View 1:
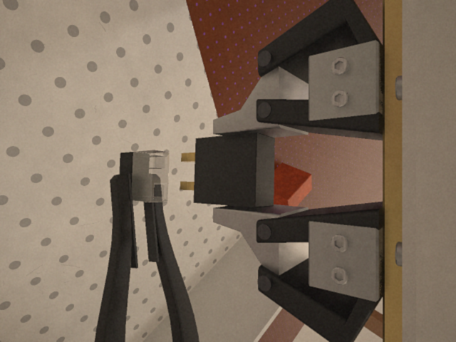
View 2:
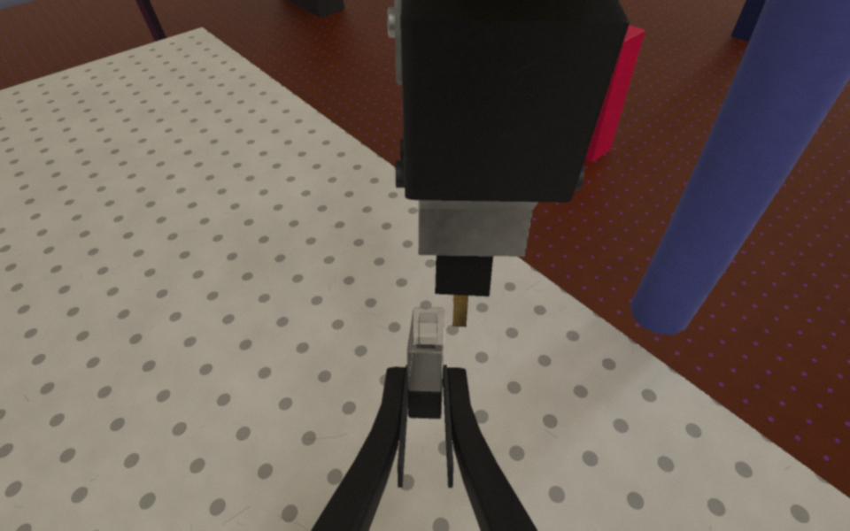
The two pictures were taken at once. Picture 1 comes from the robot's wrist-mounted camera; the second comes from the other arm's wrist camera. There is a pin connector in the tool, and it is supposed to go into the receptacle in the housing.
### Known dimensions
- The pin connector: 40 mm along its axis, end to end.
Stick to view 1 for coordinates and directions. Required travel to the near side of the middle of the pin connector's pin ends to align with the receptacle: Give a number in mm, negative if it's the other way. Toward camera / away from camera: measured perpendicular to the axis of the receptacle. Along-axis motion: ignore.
8.9

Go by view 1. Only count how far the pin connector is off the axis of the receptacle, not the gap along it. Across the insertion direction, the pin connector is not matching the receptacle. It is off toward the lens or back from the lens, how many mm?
Back from the lens, 8.9 mm.

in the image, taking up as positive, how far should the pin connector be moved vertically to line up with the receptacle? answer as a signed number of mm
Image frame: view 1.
-1.9 mm

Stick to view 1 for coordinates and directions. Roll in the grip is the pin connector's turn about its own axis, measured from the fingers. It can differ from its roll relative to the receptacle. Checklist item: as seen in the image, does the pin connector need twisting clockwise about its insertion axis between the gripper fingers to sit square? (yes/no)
No

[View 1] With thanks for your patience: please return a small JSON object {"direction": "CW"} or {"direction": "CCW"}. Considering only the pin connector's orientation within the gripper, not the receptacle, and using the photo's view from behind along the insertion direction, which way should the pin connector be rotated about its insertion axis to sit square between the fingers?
{"direction": "CCW"}

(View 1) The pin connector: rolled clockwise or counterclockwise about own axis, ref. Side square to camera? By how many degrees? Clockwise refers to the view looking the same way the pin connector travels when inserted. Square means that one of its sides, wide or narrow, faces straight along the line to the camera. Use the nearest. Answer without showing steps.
4° clockwise

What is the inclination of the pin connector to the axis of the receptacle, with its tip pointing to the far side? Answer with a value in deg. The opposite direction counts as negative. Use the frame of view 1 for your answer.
-1

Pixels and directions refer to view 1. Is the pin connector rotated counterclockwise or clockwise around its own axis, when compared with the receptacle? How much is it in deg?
0°
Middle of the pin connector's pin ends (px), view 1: [183, 171]
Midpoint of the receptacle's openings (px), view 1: [160, 176]
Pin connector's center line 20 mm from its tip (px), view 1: [220, 171]
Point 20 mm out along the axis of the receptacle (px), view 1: [195, 176]
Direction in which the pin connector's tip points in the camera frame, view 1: [-0.80, 0.01, 0.60]
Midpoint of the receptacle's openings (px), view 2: [426, 327]
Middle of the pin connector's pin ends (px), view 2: [459, 310]
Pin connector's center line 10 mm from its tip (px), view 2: [461, 278]
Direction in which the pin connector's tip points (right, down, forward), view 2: [-0.02, 0.89, 0.46]
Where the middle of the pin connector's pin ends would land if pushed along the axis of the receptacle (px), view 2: [458, 323]
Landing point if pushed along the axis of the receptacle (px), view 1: [176, 171]

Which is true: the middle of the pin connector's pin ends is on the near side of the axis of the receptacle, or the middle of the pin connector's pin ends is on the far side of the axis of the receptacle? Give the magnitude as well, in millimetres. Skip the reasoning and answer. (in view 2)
2.2 mm to the far side
